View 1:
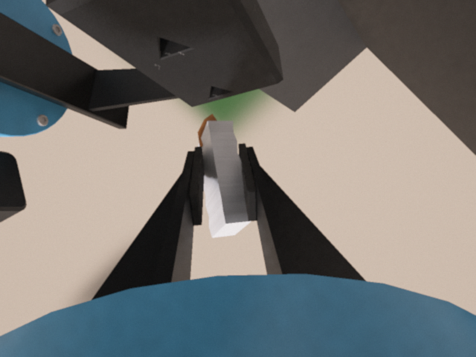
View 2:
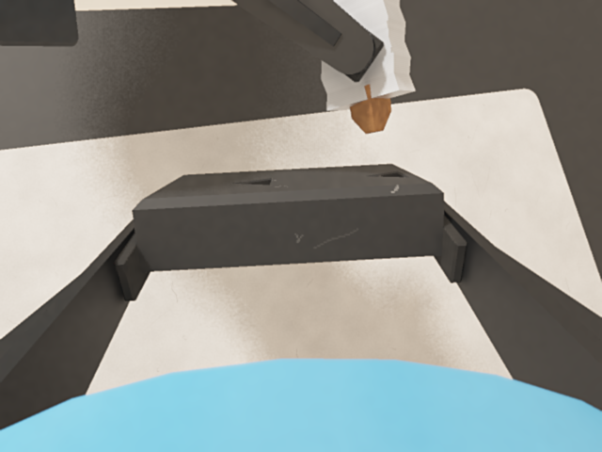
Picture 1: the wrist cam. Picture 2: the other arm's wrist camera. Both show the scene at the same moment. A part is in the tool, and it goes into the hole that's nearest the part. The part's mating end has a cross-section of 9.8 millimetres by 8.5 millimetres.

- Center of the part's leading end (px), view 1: (210,117)
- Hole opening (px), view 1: (218,92)
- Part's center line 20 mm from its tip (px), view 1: (219,168)
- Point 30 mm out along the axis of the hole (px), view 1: (226,171)
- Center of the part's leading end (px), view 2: (374,132)
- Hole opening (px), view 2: (390,174)
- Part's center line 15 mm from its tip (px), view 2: (364,67)
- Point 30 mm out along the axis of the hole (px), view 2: (391,44)
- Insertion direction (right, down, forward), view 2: [0.05, 0.97, 0.25]
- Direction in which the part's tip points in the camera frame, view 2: [0.18, 0.97, 0.13]
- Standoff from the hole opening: 11 mm
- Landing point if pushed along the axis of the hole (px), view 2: (374,177)
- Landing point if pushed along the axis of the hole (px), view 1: (208,89)
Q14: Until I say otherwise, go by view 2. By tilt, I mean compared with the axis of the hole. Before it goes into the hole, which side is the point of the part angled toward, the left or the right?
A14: It's angled toward the right.
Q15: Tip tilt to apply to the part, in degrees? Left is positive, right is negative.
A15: +9°
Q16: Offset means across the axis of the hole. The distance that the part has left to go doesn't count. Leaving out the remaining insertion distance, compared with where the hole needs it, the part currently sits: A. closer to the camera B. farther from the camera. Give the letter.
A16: A
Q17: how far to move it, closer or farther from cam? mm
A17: farther, 3 mm
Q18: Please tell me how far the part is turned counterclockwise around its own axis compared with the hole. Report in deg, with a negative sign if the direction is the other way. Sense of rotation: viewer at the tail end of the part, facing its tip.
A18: -39
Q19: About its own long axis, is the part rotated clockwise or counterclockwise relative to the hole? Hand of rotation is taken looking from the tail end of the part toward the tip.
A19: Clockwise
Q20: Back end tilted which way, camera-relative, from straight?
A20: Away from the camera.
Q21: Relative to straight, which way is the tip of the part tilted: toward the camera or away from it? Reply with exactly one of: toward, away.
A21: toward
